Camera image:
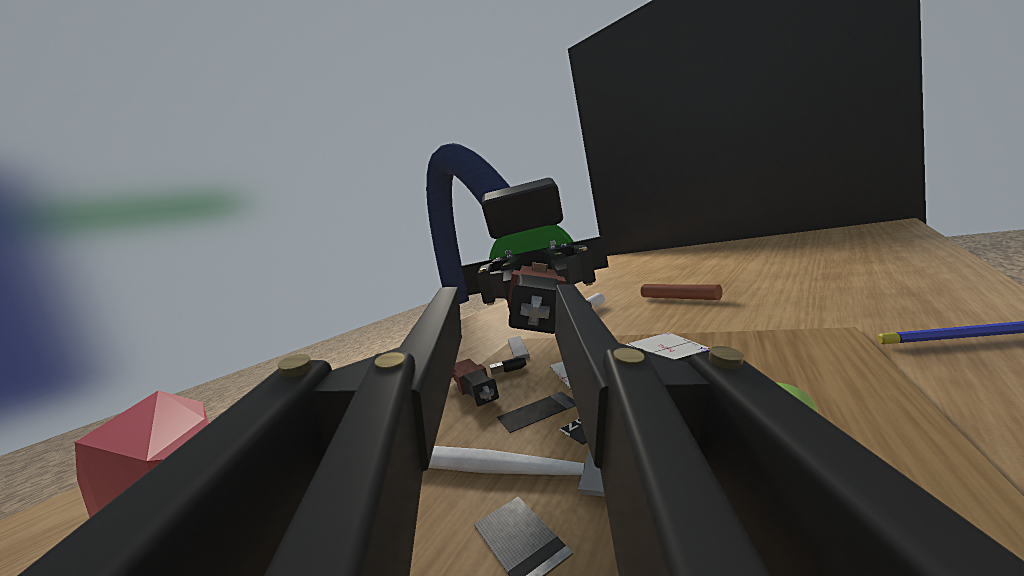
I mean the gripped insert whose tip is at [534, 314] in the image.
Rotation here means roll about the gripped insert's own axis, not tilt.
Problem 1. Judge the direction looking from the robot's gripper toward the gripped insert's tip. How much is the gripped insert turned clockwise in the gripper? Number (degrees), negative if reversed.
-19.1
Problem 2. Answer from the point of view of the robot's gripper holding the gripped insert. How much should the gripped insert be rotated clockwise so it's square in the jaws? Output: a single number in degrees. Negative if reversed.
19.1
